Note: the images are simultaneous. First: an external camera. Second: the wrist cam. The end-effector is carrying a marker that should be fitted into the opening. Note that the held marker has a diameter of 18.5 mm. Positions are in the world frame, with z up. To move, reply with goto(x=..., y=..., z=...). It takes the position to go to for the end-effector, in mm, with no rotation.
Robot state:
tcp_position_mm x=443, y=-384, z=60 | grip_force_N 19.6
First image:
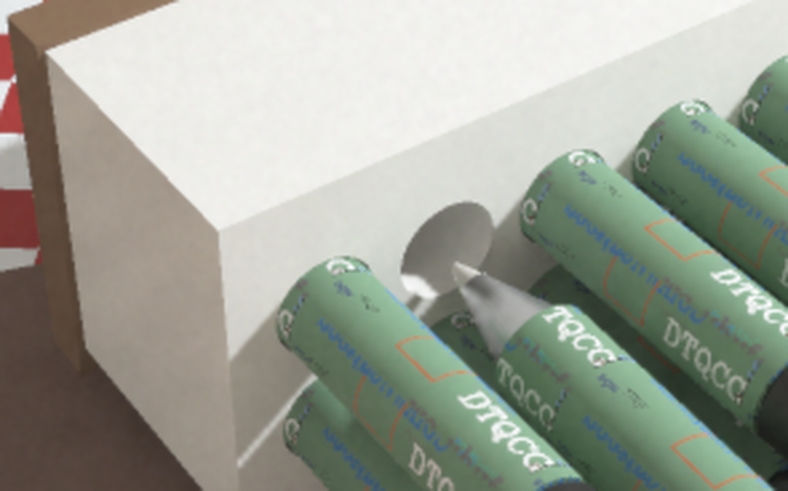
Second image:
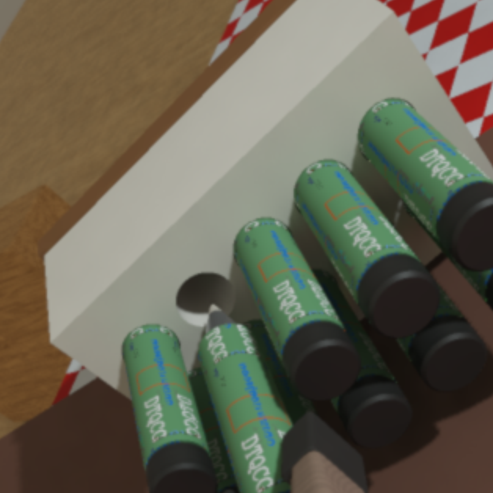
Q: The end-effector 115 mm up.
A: goto(x=443, y=-384, z=175)
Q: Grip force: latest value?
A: 19.6 N
